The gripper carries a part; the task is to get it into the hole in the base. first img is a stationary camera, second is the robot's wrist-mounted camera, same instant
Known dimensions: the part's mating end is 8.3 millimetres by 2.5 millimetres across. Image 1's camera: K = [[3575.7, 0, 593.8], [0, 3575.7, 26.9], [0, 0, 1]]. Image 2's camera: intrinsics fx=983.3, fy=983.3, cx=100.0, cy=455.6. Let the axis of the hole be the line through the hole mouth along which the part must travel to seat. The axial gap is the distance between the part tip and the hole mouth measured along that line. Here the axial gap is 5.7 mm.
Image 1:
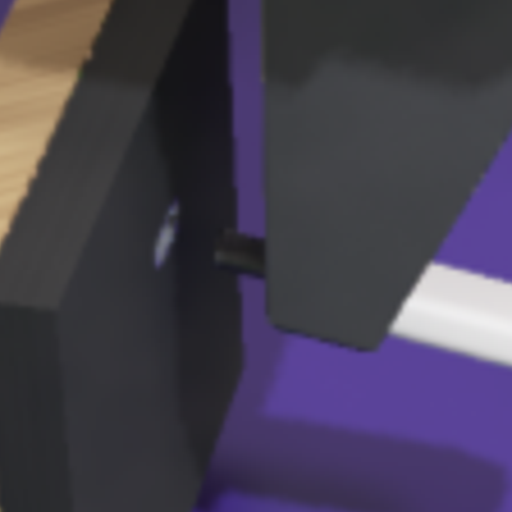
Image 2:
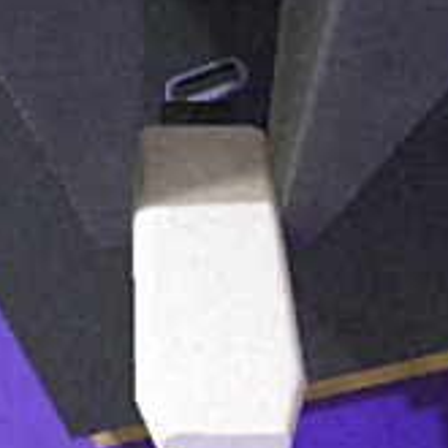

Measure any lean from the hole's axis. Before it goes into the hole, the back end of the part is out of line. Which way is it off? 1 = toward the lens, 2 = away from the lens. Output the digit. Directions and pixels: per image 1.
2
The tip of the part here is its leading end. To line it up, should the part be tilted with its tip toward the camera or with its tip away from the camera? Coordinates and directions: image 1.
Tilt it 10° with its tip away from the camera.
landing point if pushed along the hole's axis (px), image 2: x=199, y=89
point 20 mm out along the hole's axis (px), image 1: x=347, y=255
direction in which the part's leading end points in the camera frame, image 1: [-0.96, -0.26, -0.05]
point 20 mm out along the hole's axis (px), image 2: x=193, y=159
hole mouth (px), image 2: x=205, y=83
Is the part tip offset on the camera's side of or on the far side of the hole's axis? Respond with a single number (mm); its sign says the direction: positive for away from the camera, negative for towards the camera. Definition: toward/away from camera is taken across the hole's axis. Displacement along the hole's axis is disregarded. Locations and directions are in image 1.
-0.4
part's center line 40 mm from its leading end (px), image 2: x=219, y=375
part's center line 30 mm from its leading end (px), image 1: x=484, y=318
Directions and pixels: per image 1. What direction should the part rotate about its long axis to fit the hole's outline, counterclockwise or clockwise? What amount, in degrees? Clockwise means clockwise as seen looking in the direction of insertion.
counterclockwise, 24°
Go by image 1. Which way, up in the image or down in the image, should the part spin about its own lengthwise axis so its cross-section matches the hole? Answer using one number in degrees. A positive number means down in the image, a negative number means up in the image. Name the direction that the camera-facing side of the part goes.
24
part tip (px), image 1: x=216, y=246
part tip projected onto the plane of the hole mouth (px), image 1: x=165, y=240
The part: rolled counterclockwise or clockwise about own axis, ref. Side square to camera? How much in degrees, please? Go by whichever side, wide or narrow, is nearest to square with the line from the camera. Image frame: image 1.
Hard to tell from this view: probably between 14° counterclockwise and 43° counterclockwise. A closer look or another angle would help.
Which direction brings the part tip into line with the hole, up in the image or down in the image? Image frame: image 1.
up
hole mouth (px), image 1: x=167, y=232
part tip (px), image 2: x=196, y=109
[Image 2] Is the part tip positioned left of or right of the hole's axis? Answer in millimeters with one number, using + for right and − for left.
-0.5
